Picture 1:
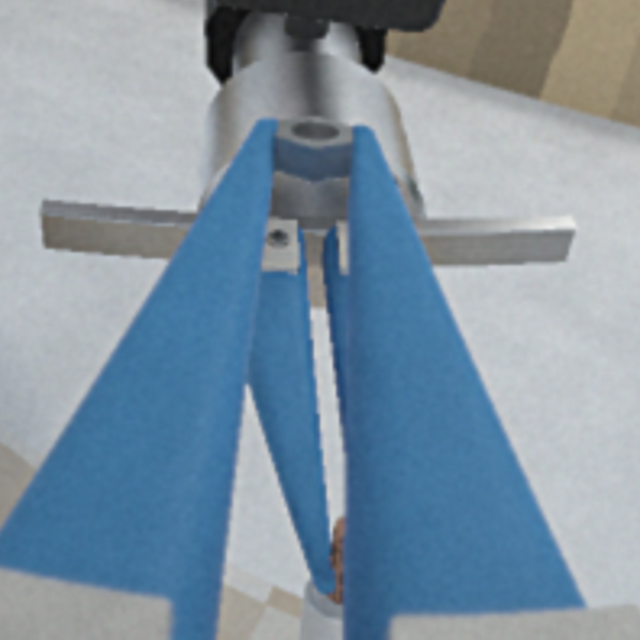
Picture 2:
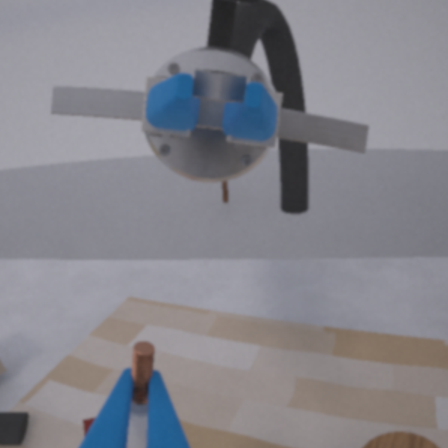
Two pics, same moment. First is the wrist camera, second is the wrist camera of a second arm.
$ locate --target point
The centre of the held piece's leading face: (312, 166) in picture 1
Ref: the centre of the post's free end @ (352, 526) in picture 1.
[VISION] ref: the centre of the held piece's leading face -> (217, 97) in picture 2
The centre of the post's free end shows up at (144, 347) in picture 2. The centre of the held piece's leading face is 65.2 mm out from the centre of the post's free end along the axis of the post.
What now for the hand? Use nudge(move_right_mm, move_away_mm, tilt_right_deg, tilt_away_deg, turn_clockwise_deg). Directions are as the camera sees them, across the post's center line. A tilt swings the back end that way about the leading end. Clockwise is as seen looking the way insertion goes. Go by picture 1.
nudge(10.8, -4.4, 0, -3, 0)
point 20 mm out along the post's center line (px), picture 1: (363, 444)
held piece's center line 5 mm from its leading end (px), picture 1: (314, 131)
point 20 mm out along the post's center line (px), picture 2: (149, 283)
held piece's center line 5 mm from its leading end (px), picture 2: (220, 72)
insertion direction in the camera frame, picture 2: [-0.09, 0.90, 0.42]
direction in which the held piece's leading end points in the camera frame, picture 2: [-0.08, 0.88, 0.47]
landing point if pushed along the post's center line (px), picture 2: (181, 364)
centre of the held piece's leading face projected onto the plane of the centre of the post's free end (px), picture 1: (287, 500)
